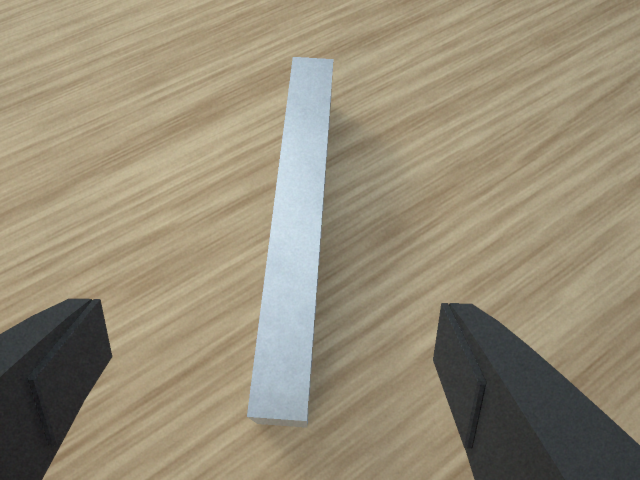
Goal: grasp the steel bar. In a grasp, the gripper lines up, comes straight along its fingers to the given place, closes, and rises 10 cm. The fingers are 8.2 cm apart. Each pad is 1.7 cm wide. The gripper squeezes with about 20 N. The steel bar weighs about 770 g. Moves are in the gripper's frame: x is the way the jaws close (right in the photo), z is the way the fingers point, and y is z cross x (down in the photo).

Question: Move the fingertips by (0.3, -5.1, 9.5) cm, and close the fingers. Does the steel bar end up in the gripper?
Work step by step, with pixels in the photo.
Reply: Open fingertips: (192, 79) and (401, 83)
Their height above the table: 5.5 cm
Way in: clear.
Between the pads: nothing. They close 2.1 cm to the side of it.
Answer: No.

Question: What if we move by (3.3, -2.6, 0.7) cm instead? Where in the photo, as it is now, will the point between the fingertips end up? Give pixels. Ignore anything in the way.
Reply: (410, 226)
